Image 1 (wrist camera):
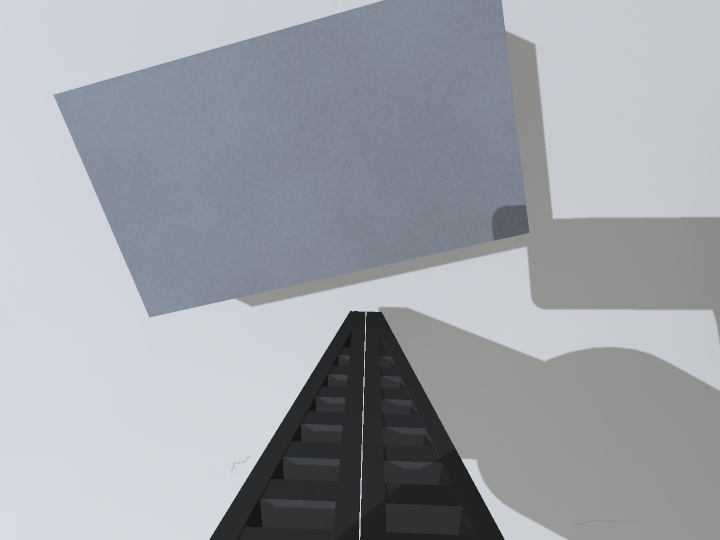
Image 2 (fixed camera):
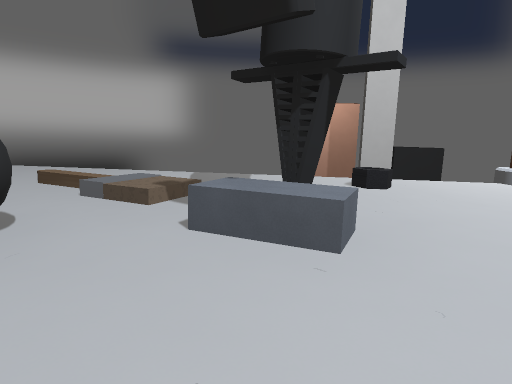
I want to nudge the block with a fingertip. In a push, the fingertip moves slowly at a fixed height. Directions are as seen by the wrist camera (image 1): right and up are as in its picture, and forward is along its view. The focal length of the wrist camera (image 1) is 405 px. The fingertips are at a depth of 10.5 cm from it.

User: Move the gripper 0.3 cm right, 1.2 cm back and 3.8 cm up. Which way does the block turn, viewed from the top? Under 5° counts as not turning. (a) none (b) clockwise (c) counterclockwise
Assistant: c
